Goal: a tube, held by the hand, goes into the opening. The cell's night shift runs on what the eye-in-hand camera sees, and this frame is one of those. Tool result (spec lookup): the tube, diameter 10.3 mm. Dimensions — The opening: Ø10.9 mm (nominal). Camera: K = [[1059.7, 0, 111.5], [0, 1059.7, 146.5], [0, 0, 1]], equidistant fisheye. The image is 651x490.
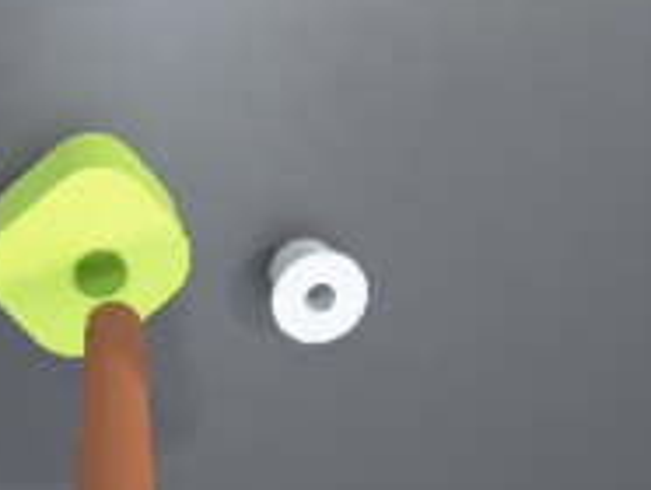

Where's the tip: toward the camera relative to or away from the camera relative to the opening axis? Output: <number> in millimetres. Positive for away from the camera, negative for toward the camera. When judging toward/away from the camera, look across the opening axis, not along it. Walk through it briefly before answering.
Tip at (113, 326), opening at (100, 276)
Gap along the axis ≈ 25.8 mm
Pushed straight in, it lands at (104, 272)
Its miss has a component of 3.9 px toward the camera
Scale that way ≈ 4.54 px/mm
Offset = 3.9 / 4.54 = 0.9 mm
Final answer: -0.9
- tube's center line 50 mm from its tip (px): (113, 470)
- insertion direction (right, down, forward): [-0.07, -0.27, 0.96]
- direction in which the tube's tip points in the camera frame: [0.00, -0.24, 0.97]
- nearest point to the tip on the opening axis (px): (109, 331)
